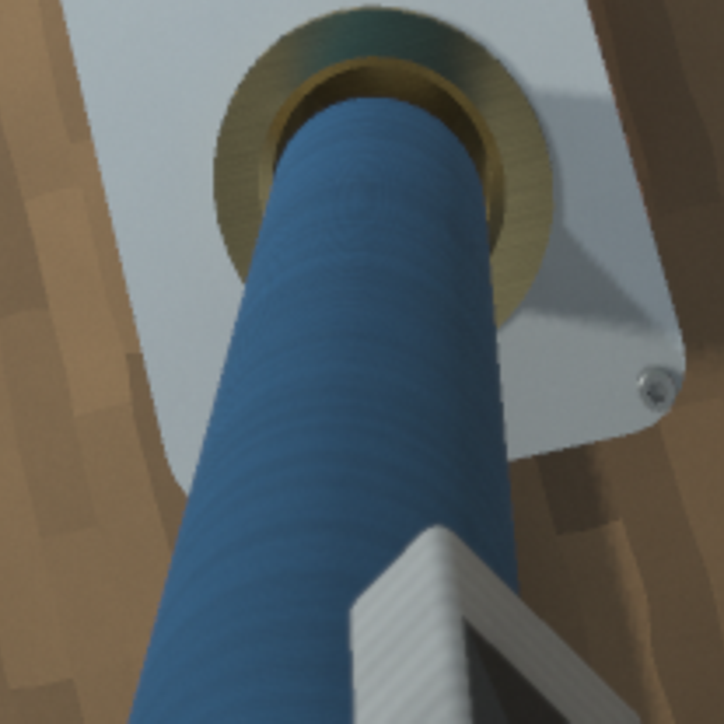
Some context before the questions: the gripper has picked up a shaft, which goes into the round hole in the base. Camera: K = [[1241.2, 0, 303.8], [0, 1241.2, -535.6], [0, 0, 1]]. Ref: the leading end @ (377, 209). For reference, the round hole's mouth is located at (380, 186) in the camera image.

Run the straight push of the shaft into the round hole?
Yes. It's lined up and straight, so guide it straight in.

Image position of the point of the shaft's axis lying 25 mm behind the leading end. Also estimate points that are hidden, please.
(368, 309)

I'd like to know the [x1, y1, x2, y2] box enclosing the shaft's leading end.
[272, 97, 484, 323]

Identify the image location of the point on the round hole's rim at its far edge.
(370, 302)

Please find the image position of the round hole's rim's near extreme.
(390, 71)

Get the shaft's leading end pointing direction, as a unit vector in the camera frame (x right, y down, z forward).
[0.10, 0.10, 0.99]

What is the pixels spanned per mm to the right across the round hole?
6.8

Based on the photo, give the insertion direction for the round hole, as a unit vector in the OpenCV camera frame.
[0.10, 0.11, 0.99]

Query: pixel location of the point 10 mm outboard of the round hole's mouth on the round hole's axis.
(378, 219)

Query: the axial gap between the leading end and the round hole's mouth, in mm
8

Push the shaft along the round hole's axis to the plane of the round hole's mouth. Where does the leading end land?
(379, 183)

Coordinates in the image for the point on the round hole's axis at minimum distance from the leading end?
(378, 211)
